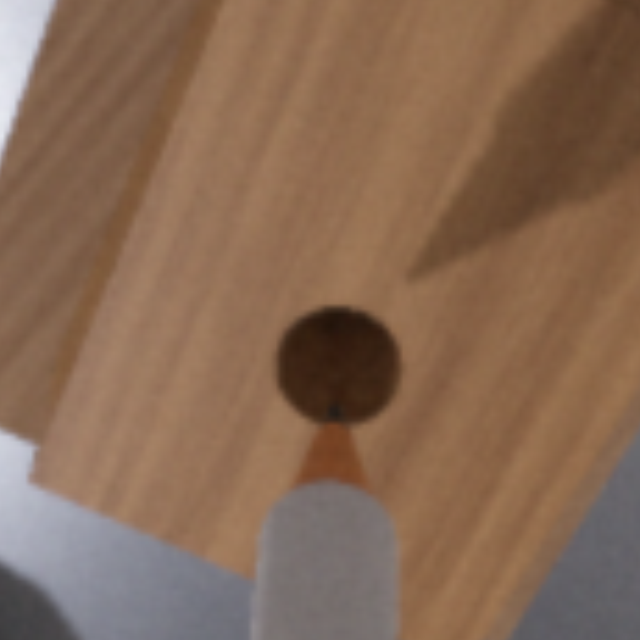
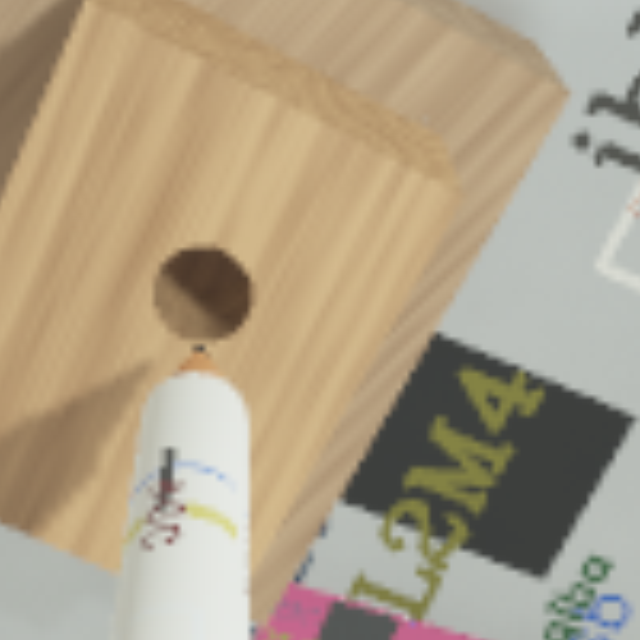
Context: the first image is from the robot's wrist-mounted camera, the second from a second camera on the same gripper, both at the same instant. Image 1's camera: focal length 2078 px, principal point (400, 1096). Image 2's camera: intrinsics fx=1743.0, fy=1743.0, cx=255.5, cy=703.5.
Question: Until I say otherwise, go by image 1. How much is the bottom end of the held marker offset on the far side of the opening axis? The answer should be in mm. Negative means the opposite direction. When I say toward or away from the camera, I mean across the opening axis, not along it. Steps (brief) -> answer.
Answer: Image 1: leading end at (335, 409), opening at (338, 368)
Image 2: leading end at (200, 349), opening at (202, 295)
Let g be the gap along the axis, d the offset away from image 1's camera, and s the offset to the right in image 1
s ≈ -0.1 mm
In image 1 it looks 4.9 mm out along the axis: 0.44 g + 0.9 d = 4.9
In image 2 it looks 8.5 mm out along the axis: 0.31 g - 0.95 d + 0.03 s = 8.5
Solving: g = 17.7 mm, d = -3.2 mm
Answer: -3.2
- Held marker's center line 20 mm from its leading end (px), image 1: (331, 491)
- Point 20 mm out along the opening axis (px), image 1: (335, 443)
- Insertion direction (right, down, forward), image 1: [0.00, -0.71, 0.70]
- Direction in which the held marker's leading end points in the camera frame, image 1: [0.00, -0.72, 0.70]
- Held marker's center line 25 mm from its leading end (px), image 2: (195, 406)
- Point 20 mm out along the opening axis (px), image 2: (199, 335)
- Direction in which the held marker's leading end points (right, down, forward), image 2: [0.00, -0.52, 0.86]
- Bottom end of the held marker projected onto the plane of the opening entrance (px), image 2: (202, 313)
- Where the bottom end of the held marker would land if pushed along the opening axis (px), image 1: (338, 344)
